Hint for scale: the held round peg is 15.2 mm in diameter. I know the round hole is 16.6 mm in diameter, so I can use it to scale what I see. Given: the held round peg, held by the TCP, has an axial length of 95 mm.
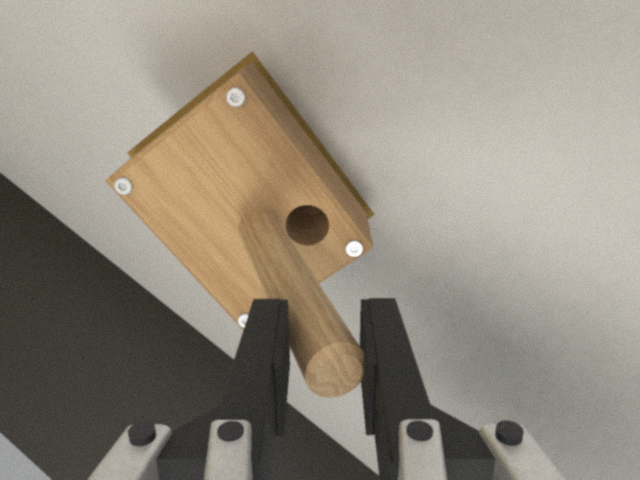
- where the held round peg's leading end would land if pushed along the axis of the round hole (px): (258, 223)
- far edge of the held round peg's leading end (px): (255, 240)

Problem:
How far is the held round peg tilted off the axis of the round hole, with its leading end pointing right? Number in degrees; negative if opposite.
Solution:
-17.0

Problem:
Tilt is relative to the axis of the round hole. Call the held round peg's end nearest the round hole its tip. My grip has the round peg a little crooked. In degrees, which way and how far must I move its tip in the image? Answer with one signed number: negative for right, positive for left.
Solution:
-17.0°
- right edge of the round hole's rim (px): (328, 229)
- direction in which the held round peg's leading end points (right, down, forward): [-0.29, -0.39, 0.88]
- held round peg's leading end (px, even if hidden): (257, 226)
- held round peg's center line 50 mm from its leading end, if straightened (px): (239, 288)
